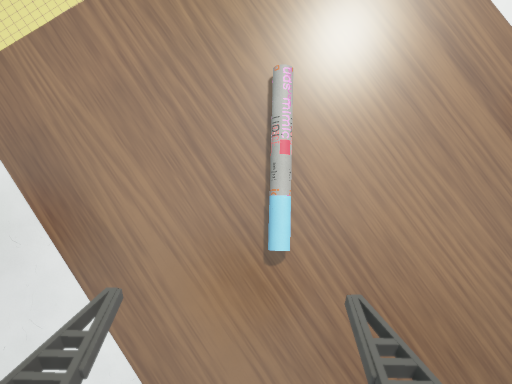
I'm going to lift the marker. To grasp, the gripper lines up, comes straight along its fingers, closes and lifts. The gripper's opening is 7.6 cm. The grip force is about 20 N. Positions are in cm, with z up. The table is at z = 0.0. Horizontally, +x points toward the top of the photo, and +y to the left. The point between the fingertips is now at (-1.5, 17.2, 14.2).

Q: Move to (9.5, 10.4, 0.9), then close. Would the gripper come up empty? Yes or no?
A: Yes

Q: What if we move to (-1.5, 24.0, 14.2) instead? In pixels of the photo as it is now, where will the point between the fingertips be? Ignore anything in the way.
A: (33, 296)

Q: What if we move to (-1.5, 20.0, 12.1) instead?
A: (168, 285)

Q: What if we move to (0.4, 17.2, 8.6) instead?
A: (239, 235)

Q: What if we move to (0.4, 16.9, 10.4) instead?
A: (244, 235)
